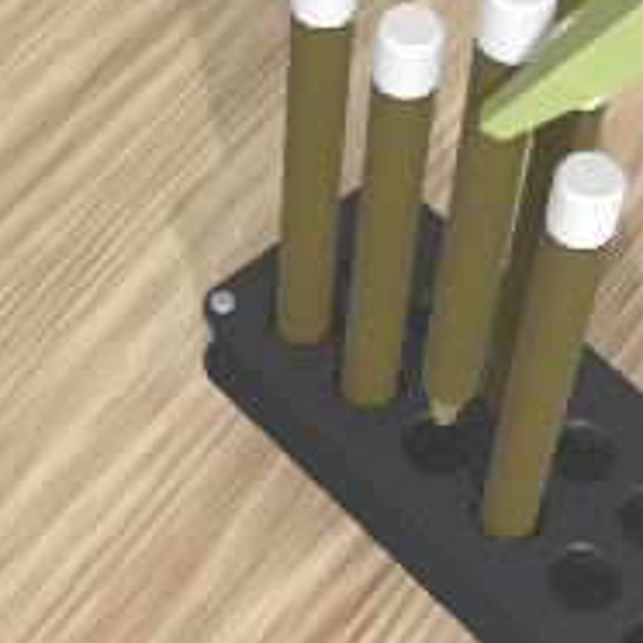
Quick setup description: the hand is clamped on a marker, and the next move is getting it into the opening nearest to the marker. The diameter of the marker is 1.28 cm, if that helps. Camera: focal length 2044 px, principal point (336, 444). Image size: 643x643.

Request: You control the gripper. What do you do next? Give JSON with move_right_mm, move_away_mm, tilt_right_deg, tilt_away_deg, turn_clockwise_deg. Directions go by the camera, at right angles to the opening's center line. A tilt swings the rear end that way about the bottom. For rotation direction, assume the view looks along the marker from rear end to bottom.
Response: {"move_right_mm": -0.3, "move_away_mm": 0.7, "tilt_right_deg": 0, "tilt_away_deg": 0, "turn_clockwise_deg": 0}

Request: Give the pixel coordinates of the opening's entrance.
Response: (437, 442)

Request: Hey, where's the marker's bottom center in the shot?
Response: (441, 430)

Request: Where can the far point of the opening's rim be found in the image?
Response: (442, 415)

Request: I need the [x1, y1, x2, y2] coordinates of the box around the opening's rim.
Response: [404, 414, 471, 471]

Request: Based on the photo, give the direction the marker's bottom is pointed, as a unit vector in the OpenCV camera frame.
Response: [-0.05, 0.53, 0.85]

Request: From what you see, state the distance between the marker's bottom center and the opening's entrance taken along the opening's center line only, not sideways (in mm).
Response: 7

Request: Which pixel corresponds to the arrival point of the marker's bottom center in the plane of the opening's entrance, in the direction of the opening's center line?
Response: (438, 445)
